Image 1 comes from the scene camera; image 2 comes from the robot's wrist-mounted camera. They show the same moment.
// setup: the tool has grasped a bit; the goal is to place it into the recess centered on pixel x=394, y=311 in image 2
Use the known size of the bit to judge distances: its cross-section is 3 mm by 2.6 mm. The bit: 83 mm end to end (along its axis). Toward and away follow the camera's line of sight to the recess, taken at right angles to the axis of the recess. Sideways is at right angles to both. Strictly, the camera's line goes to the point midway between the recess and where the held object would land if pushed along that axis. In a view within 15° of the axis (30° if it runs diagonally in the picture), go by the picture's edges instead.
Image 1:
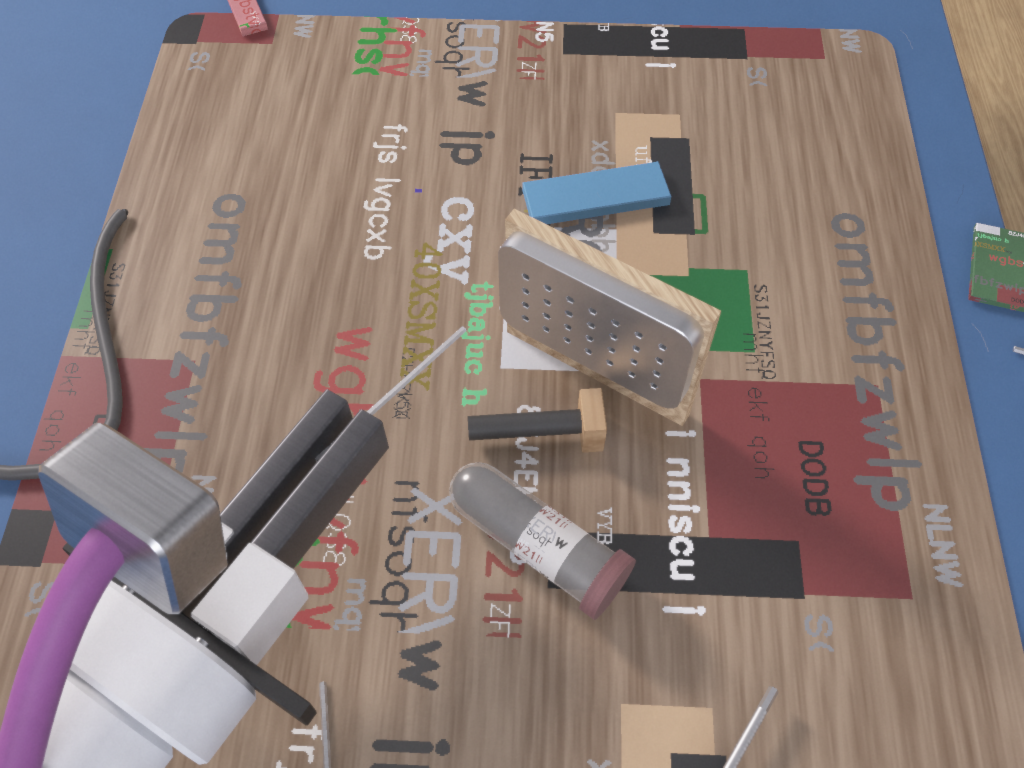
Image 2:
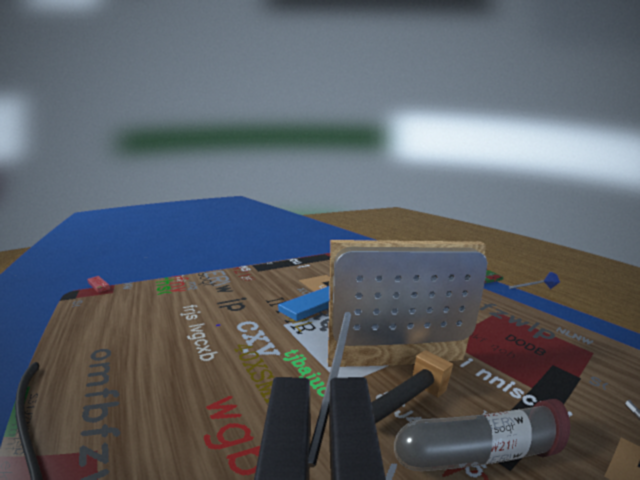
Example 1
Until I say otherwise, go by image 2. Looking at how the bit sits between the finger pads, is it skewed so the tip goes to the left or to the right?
right

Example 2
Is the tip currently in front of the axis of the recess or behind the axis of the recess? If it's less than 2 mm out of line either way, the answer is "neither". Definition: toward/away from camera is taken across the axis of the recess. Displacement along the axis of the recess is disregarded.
in front

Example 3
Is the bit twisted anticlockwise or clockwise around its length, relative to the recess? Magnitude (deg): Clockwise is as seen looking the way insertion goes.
Hard to tell from this view: somewhere between 7 degrees clockwise and 39 degrees anticlockwise. A closer look or another angle would help.
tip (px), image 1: (464, 328)
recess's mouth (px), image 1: (568, 327)
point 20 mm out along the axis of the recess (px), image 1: (544, 359)
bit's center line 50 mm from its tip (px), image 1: (377, 406)
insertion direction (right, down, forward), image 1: [0.54, -0.73, 0.42]
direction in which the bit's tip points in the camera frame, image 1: [0.69, -0.65, 0.32]
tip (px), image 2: (347, 314)
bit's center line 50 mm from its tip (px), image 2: (330, 385)
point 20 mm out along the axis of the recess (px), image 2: (402, 327)
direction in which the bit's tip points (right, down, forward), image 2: [0.19, -0.29, 0.94]
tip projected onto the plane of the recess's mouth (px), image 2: (343, 286)
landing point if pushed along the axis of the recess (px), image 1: (507, 274)
